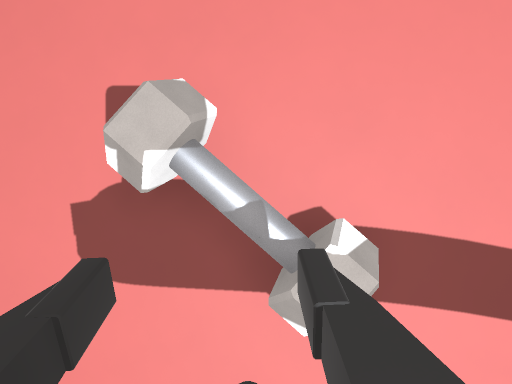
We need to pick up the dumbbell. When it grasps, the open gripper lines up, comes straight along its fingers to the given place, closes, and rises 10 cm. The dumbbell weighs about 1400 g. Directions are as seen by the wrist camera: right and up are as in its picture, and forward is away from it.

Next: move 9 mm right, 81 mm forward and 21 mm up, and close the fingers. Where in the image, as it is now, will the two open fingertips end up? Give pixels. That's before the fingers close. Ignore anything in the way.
[184, 210] and [295, 205]

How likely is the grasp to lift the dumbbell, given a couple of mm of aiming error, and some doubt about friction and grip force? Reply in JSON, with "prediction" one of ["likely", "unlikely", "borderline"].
{"prediction": "unlikely"}

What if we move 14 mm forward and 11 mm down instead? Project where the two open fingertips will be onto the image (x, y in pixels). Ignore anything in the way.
[127, 297] and [293, 290]

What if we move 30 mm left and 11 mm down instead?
[32, 310] and [217, 301]

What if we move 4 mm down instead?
[113, 290] and [297, 282]

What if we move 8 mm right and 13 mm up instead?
[134, 245] and [319, 237]

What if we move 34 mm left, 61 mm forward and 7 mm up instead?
[99, 239] and [222, 233]

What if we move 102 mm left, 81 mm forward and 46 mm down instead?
[7, 319] and [118, 314]

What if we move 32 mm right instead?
[197, 280] and [381, 272]

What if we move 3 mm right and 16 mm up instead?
[120, 238] and [304, 230]
